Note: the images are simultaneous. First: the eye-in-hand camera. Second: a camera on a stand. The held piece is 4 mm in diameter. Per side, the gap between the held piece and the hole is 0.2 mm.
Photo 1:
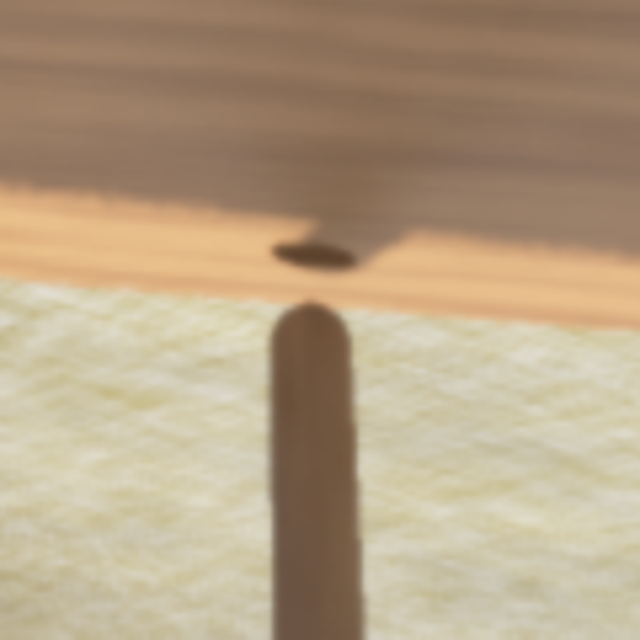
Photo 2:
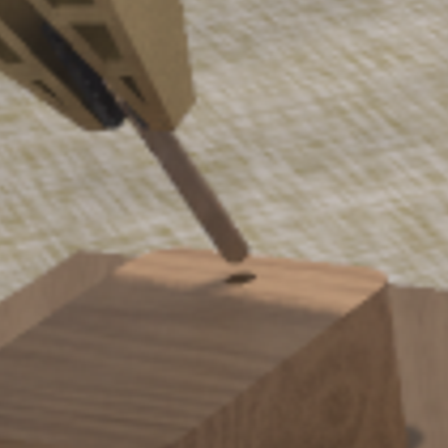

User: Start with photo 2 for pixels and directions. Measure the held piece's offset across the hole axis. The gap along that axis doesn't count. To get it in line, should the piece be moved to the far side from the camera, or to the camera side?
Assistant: To the camera side, 0.8 mm.

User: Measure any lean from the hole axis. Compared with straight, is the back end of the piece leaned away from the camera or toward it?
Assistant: Toward the camera

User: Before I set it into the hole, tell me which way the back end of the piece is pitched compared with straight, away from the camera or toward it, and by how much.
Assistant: Toward the camera by 14.0°

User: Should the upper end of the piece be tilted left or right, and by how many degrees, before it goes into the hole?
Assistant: Right, 21.7 degrees

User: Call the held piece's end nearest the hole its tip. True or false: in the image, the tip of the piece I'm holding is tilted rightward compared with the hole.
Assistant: True

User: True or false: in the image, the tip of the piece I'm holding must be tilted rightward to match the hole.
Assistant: False
